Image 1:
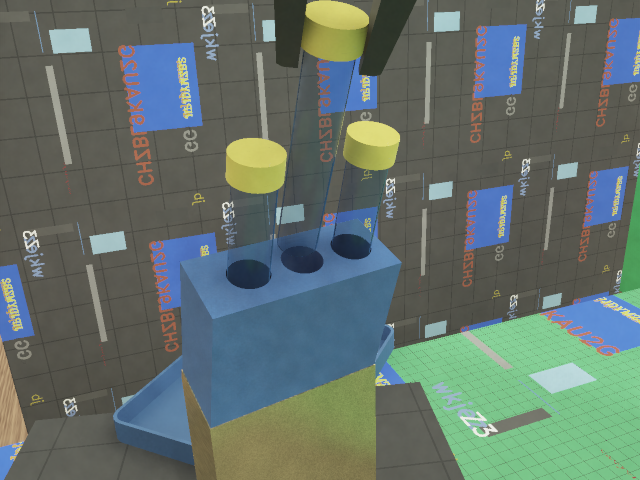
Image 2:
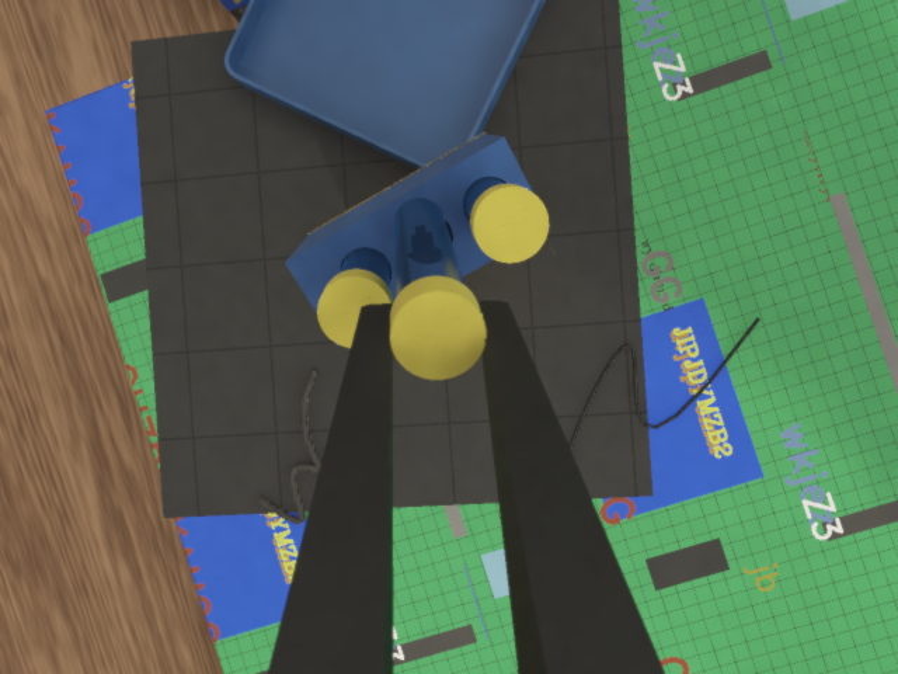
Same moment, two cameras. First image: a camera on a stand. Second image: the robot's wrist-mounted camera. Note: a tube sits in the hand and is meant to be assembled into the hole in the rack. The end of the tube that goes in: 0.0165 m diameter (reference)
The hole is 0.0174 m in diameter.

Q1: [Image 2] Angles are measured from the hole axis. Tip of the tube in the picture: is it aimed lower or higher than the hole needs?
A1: higher

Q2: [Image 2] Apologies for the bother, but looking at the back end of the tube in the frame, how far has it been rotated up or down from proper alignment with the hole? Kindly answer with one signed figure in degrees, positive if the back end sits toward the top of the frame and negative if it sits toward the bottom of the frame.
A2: -7°

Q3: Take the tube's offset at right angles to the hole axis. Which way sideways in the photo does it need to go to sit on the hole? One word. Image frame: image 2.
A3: right

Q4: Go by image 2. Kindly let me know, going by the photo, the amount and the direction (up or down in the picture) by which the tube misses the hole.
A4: Up, 5.8 mm
